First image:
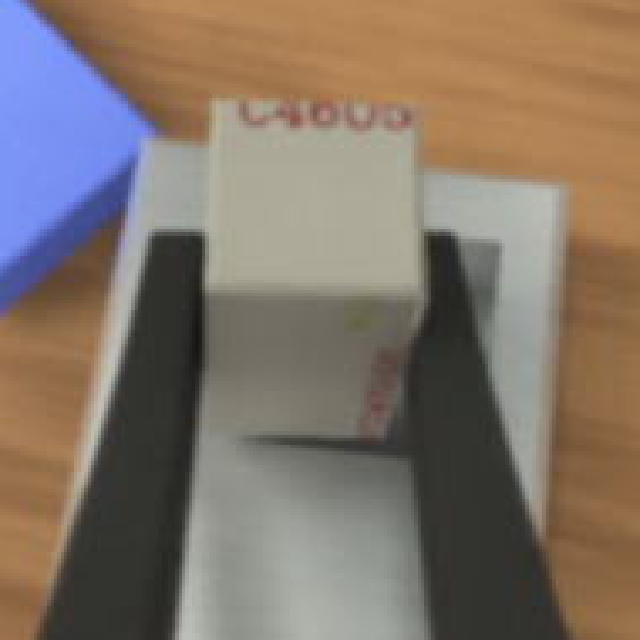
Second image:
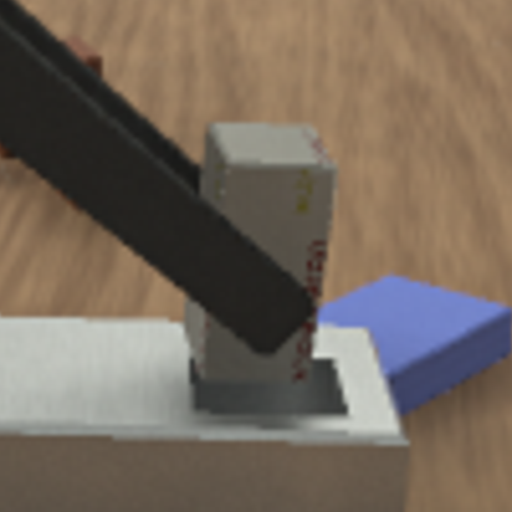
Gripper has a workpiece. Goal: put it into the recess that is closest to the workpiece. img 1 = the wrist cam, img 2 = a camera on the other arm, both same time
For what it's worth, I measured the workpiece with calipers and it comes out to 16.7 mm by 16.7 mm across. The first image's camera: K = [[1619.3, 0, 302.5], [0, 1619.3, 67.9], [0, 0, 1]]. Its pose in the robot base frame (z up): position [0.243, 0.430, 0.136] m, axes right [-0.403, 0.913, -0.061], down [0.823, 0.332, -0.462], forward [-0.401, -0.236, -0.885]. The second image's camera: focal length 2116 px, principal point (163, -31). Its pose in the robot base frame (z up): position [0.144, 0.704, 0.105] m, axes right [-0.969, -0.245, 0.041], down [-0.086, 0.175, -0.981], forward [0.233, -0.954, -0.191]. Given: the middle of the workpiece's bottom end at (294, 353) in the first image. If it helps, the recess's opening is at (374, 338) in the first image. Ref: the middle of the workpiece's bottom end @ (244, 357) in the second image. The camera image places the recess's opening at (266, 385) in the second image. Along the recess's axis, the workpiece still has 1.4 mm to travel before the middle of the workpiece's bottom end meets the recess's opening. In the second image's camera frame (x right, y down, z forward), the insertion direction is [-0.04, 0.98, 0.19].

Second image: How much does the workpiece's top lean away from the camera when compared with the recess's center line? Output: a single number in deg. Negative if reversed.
-6
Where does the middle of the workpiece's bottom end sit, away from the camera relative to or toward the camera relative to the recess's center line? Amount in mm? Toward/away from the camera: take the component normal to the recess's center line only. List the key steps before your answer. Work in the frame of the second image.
The second image: tip at (244, 357), recess at (266, 385)
The first image: tip at (294, 353), recess at (374, 338)
Let g be the gap along the axis, d the offset away from the second image's camera, and s the offset to the right in the second image
s ≈ -3.6 mm
In the second image it looks 4.0 mm out along the axis: 0.93 g + 0.37 d = 4.0
In the first image it looks -7.8 mm across the axis (right is positive): -0.96 d + 0.27 s = -7.8
Solving: g = 1.5 mm, d = 7.1 mm
Answer: Away, 7.1 mm
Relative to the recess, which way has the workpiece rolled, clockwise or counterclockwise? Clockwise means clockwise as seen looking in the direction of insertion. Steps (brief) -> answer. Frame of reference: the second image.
Across its tip, its midline runs from (194, 356) to (292, 358)
Matched to the recess, that would run from (194, 352) to (293, 361)
So it's rolled about 8° counterclockwise
Answer: Counterclockwise
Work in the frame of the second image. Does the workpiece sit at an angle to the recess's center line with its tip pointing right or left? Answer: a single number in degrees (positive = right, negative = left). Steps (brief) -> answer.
Tip at (244, 357)
30 mm back along its center line: (268, 177)
If it were straight, that would be at (253, 169)
The difference has a component of 14.9 px right
At about 6.65 px/mm, that's 14.9 / 6.65 = 2.2 mm
Its top leans asin(2.2 / 30) = 4° that way, so its tip points left
Answer: -4
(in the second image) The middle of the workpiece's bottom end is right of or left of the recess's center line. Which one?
Left
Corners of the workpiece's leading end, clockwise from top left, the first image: (216, 277), (372, 281), (375, 433), (211, 430)
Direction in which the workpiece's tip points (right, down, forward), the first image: [-0.05, 0.51, 0.86]
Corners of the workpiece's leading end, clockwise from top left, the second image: (186, 332), (282, 335), (303, 382), (203, 380)
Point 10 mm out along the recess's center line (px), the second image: (269, 322)
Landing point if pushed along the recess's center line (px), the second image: (243, 366)
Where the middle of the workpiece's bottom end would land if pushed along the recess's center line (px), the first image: (295, 358)
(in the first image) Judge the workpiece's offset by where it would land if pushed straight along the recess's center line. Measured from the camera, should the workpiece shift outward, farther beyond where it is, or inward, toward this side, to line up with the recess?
Outward
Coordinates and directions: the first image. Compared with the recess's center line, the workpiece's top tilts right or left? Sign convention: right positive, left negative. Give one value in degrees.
7
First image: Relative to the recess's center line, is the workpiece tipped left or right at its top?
Right
